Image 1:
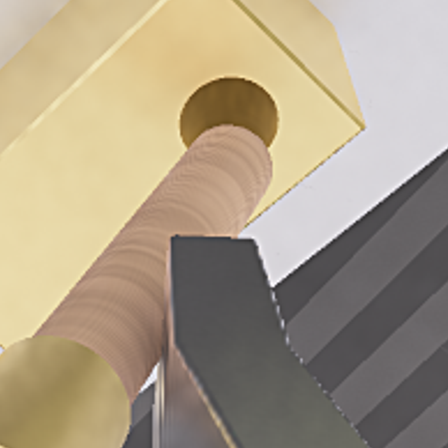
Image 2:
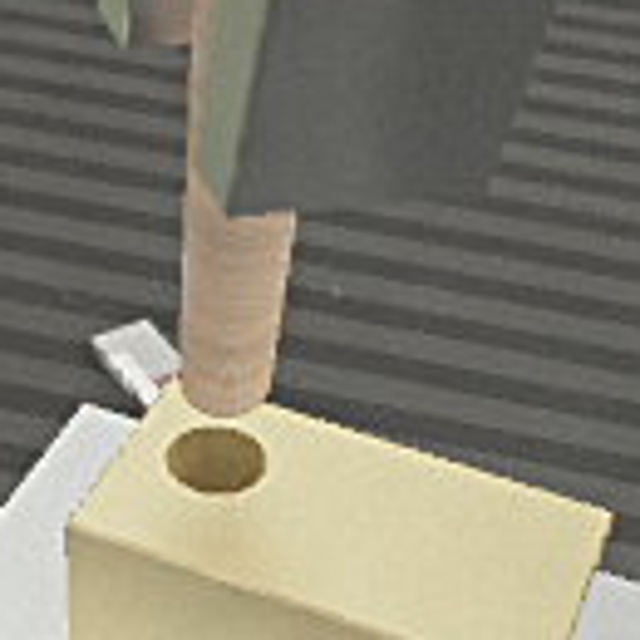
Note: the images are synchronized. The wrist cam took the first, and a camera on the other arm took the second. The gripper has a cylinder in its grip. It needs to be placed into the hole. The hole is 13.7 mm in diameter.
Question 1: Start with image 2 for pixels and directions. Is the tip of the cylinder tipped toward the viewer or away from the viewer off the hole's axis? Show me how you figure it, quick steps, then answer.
If it were straight, the cylinder would be seen about 51° from end-on
It's seen about 33° from end-on
Its rear end leans 51 - 33 = 18° toward the viewer, so its tip points away from the viewer
=> Away
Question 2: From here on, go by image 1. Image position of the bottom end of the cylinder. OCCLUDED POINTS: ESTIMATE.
(231, 164)
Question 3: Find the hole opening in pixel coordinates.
(228, 123)
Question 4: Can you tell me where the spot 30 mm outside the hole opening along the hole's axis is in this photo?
(242, 227)
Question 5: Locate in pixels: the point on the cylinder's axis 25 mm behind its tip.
(182, 231)
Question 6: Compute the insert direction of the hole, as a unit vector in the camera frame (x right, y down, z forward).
[0.06, -0.57, 0.82]
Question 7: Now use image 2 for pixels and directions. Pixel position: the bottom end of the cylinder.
(223, 384)
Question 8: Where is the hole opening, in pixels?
(216, 459)
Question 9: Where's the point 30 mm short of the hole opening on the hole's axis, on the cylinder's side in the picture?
(231, 265)
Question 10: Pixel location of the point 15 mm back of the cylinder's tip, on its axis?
(230, 312)
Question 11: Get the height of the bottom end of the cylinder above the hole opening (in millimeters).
12.8
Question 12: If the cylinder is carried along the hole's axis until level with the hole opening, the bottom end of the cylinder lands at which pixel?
(217, 461)
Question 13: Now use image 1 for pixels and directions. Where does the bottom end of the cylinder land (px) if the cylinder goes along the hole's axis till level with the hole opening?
(226, 123)
